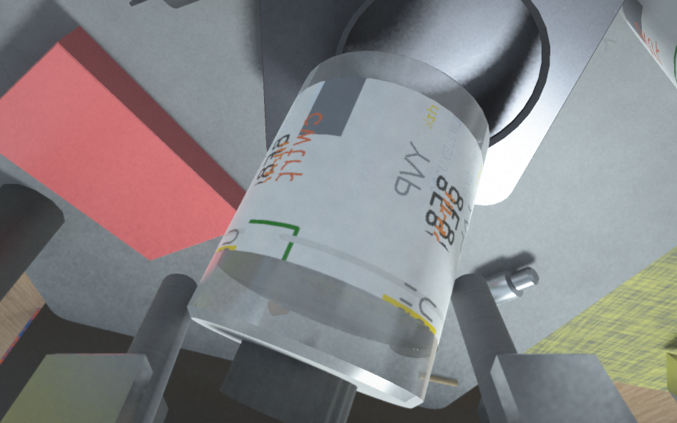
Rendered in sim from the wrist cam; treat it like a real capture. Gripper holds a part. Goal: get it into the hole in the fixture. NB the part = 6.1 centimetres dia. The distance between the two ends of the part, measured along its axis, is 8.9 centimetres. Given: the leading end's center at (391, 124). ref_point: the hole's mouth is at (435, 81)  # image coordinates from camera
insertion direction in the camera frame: [0.16, -0.73, 0.67]
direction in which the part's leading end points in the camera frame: [0.35, -0.85, 0.39]
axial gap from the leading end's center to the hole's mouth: 20.8 mm
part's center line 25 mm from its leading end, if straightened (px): (385, 176)
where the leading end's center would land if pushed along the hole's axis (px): (395, 90)

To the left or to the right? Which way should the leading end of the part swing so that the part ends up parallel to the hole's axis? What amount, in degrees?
left, 13 deg

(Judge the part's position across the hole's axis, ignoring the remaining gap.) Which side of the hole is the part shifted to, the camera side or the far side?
The far side, 3.3 mm.

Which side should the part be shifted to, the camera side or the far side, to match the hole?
The camera side, 3.3 mm.

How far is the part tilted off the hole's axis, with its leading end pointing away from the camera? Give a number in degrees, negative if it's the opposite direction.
-16

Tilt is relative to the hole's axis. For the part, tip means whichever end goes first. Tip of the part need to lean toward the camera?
No
